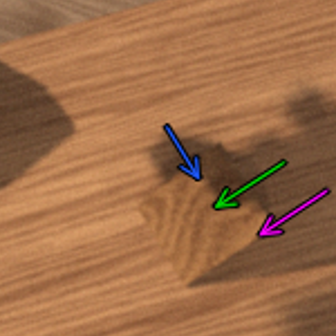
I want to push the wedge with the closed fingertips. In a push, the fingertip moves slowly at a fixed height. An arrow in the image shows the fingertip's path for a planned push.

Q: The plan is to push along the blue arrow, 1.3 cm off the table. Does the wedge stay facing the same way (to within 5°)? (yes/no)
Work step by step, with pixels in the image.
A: The push goes from (166, 127) to (197, 177).
In the image, it goes mostly down.
The center of mass is at (216, 208).
The push's line passes through the center of mass.
Pushing down, through the center of mass, slides it with almost no turn.
Answer: yes
